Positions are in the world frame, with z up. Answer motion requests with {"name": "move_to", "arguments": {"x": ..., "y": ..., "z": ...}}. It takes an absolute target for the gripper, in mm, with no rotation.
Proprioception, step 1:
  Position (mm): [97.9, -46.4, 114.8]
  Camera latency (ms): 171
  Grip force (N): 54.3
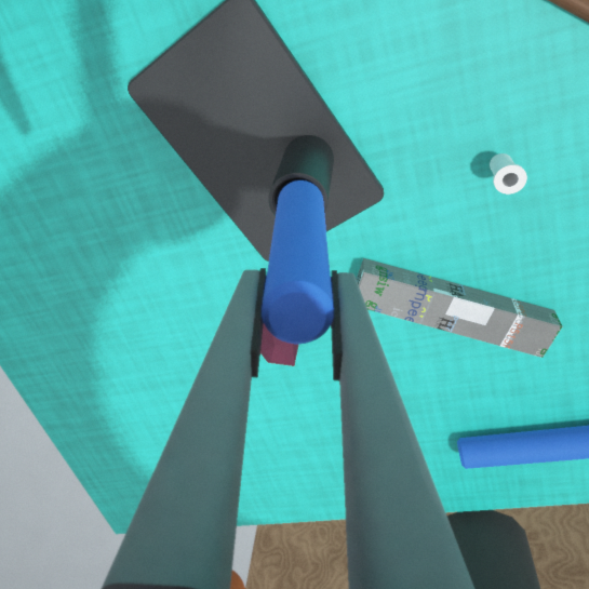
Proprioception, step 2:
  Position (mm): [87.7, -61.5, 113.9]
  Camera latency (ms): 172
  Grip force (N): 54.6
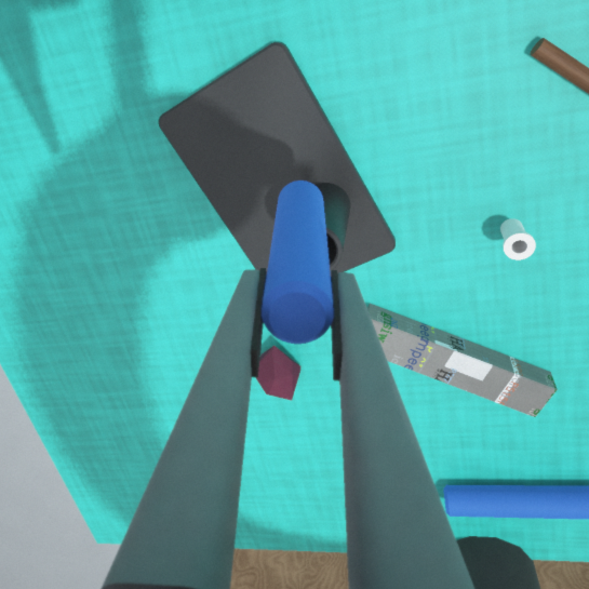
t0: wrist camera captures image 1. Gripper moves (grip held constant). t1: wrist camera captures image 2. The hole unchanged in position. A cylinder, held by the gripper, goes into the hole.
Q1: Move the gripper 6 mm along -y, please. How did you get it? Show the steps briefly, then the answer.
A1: Now at [87.7, -61.5, 113.9]
Move by [0.0, -6.0, 0.0]
x: 87.7 + 0.0 = 87.7
y: -61.5 - 6.0 = -67.5
z: 113.9 + 0.0 = 113.9
Answer: {"name": "move_to", "arguments": {"x": 87.7, "y": -67.5, "z": 113.9}}

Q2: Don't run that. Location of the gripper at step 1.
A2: [97.9, -46.4, 114.8]

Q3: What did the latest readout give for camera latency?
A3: 172 ms
